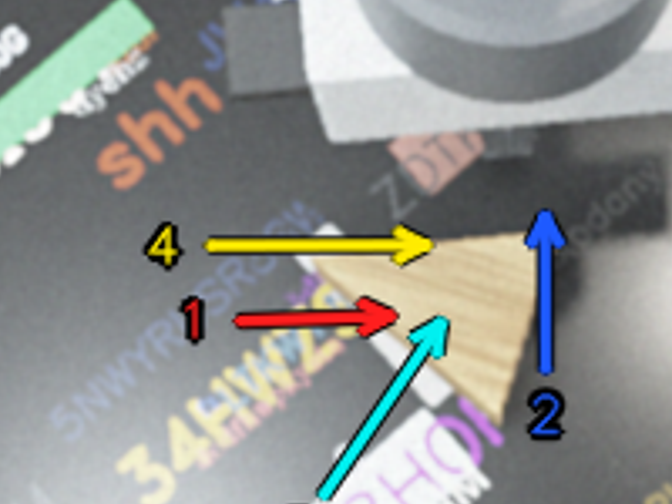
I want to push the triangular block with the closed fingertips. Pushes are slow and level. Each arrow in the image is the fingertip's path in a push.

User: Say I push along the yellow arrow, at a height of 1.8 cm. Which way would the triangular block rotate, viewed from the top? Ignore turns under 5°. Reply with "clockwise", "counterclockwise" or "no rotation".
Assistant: no rotation
